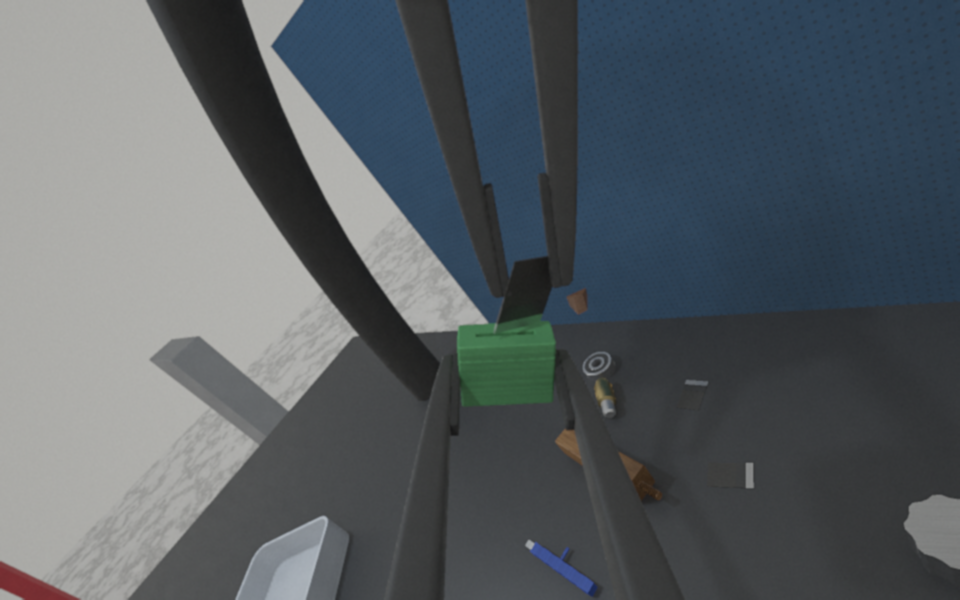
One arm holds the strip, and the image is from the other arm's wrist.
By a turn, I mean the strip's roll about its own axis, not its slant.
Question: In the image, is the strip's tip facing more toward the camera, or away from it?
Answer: Away
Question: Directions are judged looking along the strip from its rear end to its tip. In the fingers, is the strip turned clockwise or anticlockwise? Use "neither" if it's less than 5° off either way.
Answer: Anticlockwise
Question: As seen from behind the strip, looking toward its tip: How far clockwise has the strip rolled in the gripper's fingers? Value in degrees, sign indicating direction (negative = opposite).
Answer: -25
